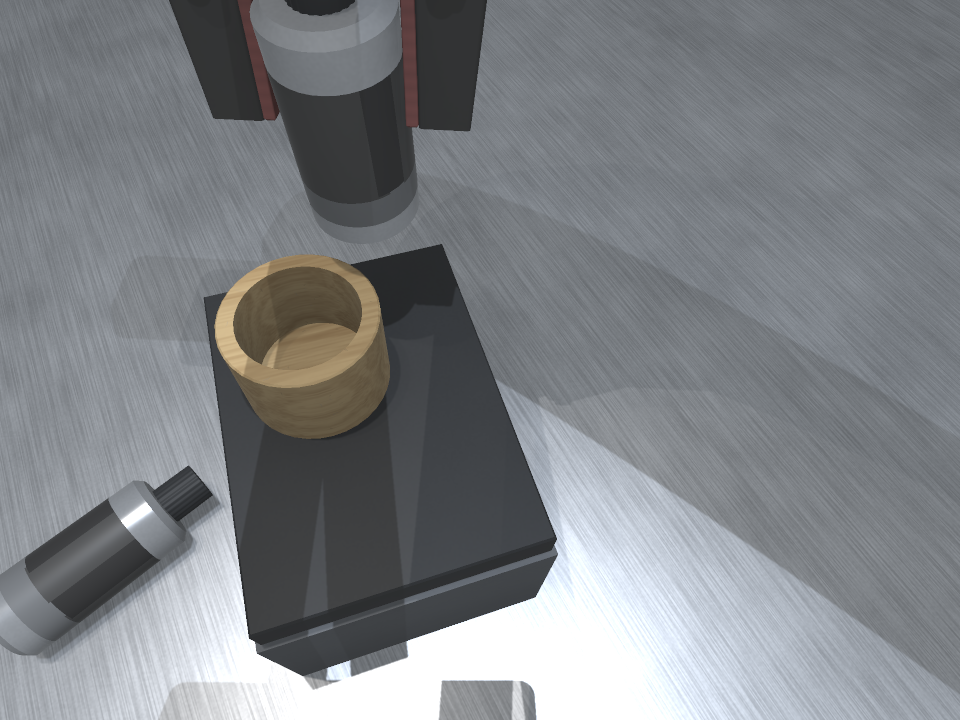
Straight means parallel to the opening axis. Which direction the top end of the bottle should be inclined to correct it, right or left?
It should be inclined to the right.
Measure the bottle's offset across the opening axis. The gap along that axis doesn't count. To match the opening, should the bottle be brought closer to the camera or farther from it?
Closer
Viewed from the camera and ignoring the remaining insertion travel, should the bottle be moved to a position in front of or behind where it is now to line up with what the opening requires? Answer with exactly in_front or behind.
in_front
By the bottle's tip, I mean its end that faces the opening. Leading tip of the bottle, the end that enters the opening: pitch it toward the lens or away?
Toward the lens
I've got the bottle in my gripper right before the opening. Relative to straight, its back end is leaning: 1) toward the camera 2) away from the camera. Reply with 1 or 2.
1
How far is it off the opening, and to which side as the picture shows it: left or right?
20.1 mm to the right
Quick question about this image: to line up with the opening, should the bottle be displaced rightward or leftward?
It should be displaced leftward.
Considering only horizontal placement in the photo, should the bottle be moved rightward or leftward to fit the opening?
It should be moved leftward.
